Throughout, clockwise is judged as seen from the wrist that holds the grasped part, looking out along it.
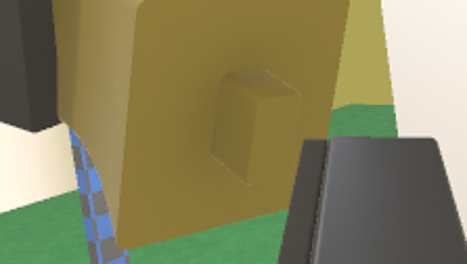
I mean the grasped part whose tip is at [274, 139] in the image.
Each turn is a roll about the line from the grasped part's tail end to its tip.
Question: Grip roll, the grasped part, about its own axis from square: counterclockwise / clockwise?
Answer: counterclockwise
